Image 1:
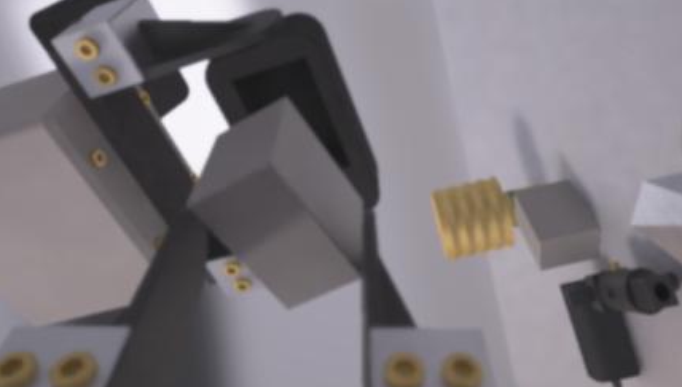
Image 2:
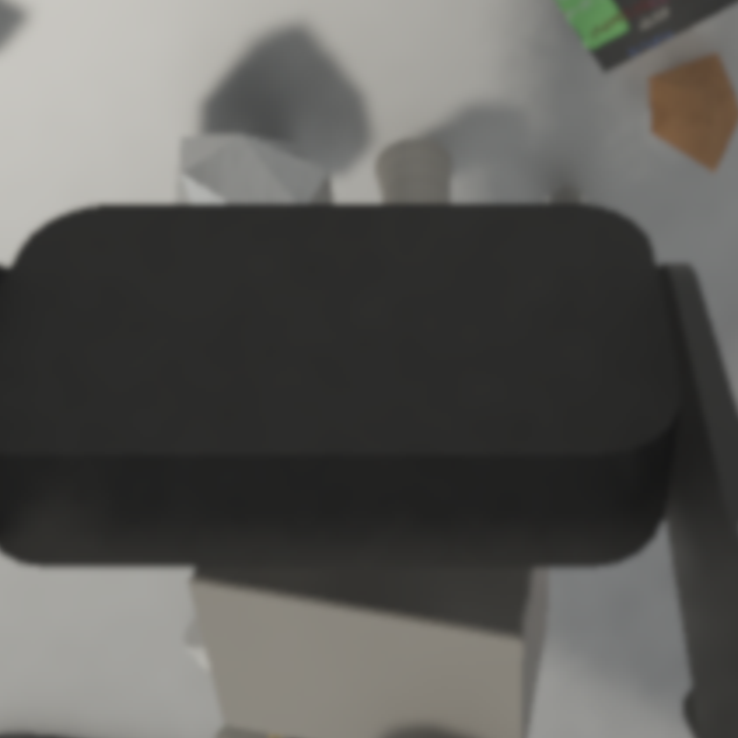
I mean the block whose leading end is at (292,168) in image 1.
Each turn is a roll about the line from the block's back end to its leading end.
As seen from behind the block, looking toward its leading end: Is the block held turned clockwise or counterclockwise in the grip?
counterclockwise
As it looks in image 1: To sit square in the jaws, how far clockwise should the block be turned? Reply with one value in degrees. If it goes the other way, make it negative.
32
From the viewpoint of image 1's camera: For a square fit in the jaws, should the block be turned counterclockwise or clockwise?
clockwise
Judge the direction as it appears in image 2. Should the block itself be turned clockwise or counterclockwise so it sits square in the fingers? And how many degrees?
32° counterclockwise
